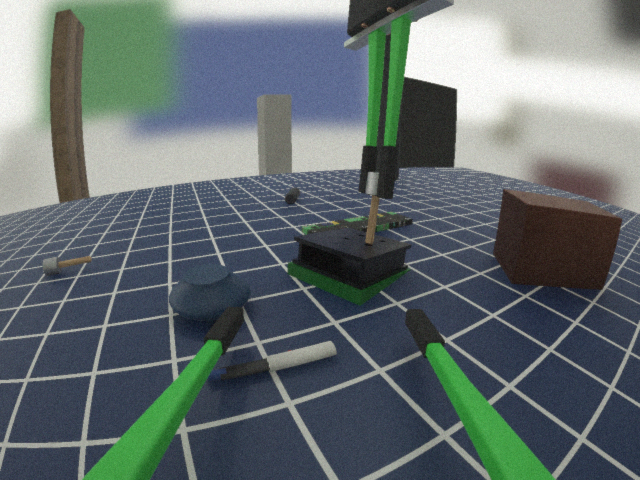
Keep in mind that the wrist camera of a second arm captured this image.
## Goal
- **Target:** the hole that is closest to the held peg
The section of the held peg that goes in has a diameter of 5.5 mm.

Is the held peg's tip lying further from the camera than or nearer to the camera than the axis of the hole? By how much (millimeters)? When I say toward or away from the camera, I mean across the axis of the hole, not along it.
Hard to tell from this view: somewhere between 9 mm nearer and 3 mm further. I'd look again from closer, or from another side.

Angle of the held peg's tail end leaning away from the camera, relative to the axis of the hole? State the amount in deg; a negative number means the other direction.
5

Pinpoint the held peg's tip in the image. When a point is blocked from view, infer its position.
[368, 244]

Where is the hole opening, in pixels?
[368, 244]

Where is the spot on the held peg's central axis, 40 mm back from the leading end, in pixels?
[377, 187]

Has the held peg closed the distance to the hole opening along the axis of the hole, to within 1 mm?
yes

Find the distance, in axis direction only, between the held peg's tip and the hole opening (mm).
0 mm

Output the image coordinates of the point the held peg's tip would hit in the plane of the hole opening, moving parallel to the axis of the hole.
[368, 244]

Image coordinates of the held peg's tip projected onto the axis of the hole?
[368, 244]
